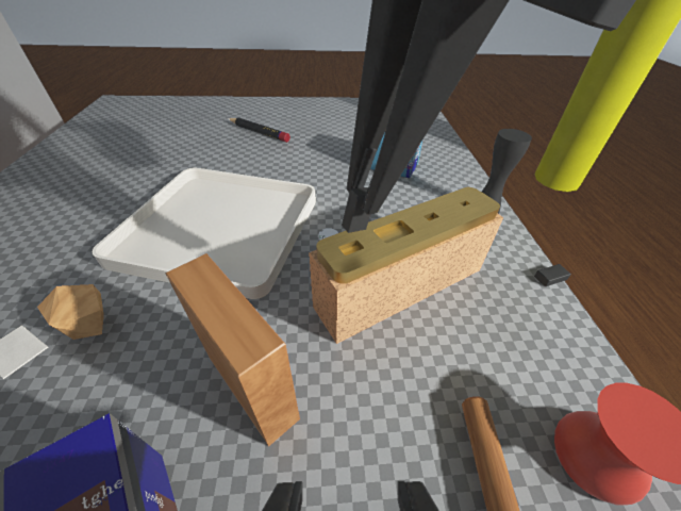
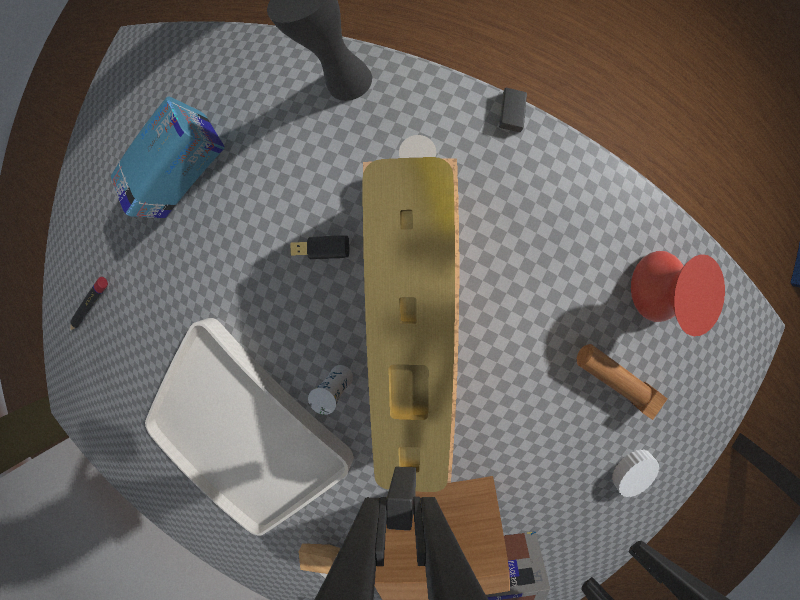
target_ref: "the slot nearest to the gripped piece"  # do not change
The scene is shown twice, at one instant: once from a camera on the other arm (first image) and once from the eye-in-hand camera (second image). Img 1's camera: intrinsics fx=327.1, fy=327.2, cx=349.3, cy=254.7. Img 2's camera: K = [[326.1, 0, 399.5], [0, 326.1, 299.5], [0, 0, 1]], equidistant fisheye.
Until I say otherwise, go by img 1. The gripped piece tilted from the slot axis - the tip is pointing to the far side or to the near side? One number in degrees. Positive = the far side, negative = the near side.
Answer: -5.2
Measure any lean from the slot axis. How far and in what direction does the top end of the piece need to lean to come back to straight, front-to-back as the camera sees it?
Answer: 5.2° toward the camera
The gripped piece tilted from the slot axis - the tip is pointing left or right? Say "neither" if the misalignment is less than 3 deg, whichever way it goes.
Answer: Left
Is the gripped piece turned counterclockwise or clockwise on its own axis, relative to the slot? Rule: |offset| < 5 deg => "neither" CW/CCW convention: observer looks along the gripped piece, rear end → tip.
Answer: neither
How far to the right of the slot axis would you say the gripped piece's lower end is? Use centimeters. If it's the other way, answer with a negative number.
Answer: +0.08
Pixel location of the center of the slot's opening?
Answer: (351,247)
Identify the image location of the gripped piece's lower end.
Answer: (353,227)
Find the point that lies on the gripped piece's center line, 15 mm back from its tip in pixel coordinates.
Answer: (359,207)
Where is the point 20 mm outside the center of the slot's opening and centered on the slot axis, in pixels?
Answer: (352,224)
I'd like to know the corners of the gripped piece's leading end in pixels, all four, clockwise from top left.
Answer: (341,225), (359,222), (365,229), (348,233)
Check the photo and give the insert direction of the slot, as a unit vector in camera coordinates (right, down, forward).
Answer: [-0.03, 0.72, 0.69]
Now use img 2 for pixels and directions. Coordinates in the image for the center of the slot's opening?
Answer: (409,460)
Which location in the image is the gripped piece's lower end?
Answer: (405,480)
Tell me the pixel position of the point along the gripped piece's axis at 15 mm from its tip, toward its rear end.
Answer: (401,499)
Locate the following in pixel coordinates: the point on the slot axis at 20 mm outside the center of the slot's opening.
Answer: (404,487)
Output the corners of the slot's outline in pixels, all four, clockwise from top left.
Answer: (398,446), (419,447), (419,472), (399,471)
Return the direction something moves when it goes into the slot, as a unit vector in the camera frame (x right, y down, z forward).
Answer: [0.12, -0.16, 0.98]
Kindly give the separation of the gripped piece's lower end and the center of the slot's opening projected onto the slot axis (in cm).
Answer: 1.65
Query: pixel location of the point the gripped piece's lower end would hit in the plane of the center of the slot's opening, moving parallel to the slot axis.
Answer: (409,458)
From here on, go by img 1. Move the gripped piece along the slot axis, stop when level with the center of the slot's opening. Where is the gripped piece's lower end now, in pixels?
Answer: (352,247)
